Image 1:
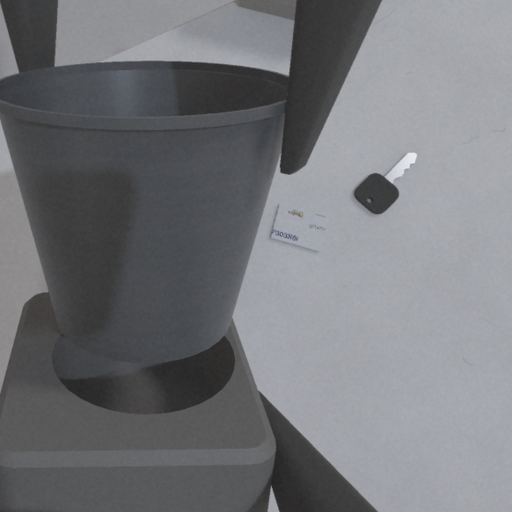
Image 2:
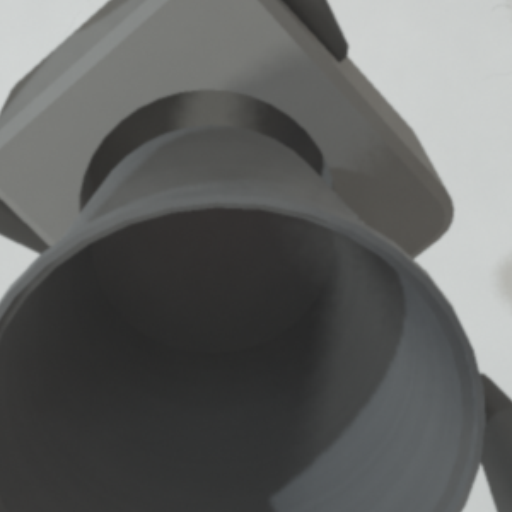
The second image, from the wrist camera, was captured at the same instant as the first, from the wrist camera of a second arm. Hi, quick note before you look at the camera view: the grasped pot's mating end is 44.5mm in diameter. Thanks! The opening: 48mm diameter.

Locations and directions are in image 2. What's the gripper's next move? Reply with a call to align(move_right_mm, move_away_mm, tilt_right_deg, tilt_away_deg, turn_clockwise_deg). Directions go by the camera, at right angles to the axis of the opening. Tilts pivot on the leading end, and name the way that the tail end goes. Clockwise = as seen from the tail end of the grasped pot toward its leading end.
align(-0.6, -0.8, 0, 0, 0)

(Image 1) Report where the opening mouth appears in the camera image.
(142, 351)

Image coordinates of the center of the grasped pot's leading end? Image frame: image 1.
(143, 310)

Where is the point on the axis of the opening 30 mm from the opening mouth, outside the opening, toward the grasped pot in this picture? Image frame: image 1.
(143, 249)

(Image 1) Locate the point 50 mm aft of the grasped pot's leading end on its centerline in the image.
(143, 117)

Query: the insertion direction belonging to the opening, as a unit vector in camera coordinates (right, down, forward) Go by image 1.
[0.01, 0.92, 0.40]

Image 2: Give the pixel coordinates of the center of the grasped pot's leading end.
(212, 244)

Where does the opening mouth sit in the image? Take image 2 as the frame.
(207, 212)

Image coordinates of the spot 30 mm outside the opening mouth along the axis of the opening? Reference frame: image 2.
(211, 288)

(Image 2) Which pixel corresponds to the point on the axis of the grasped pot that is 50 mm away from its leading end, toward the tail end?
(221, 403)

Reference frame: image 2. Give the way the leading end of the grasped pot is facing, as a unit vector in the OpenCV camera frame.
[-0.02, -0.31, 0.95]

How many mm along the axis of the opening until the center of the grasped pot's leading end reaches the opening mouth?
12.2 mm

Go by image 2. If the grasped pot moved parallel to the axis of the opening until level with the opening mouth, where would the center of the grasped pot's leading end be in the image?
(211, 215)

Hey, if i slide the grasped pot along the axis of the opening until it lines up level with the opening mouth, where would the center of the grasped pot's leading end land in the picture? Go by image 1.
(142, 349)

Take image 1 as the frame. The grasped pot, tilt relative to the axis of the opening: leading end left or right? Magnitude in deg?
0°
